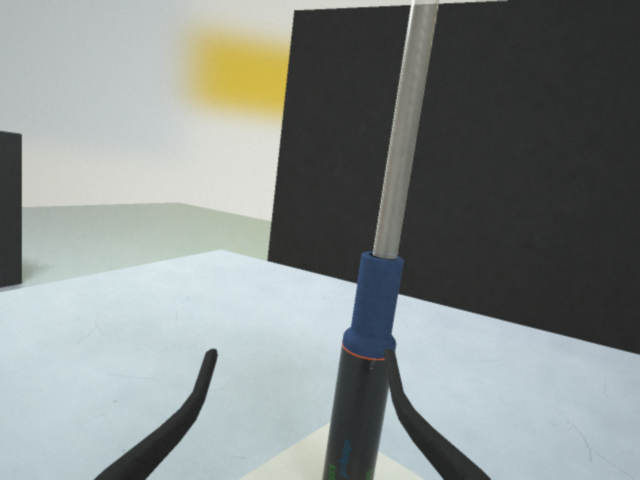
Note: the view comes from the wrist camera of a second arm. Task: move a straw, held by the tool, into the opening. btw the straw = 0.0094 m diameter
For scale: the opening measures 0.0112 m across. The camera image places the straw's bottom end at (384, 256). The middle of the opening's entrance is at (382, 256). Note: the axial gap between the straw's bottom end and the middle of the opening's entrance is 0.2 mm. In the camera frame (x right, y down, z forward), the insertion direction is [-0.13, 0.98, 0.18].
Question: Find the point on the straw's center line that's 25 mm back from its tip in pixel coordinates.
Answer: (394, 193)
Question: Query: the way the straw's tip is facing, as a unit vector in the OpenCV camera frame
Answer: [-0.13, 0.98, 0.18]
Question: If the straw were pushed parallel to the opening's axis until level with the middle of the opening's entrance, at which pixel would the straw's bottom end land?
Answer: (384, 256)
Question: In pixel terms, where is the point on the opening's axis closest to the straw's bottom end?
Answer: (382, 256)
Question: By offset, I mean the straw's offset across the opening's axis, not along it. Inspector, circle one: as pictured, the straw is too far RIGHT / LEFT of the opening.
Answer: Right
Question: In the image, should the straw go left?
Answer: Yes
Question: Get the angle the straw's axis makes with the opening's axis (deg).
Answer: 0
